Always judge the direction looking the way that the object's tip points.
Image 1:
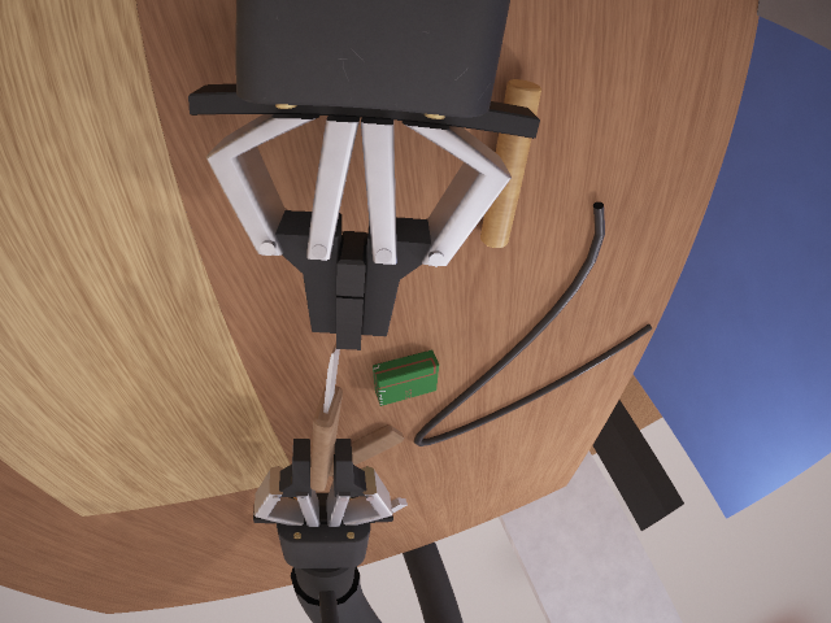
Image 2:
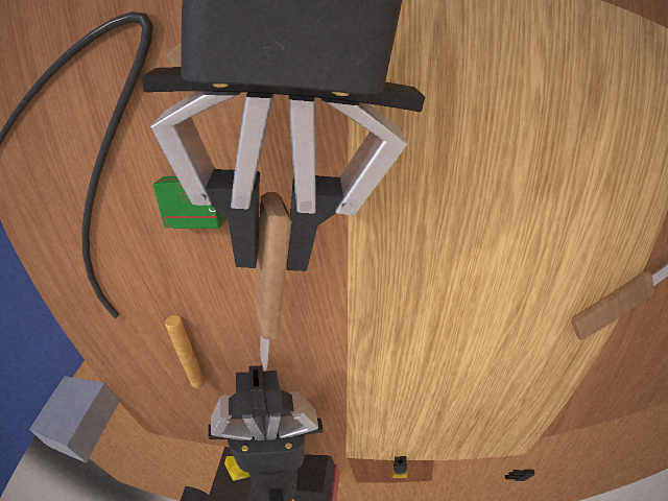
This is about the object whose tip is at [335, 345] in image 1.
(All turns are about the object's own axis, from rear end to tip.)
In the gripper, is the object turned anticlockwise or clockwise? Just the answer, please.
anticlockwise
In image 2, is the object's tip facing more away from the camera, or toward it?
away
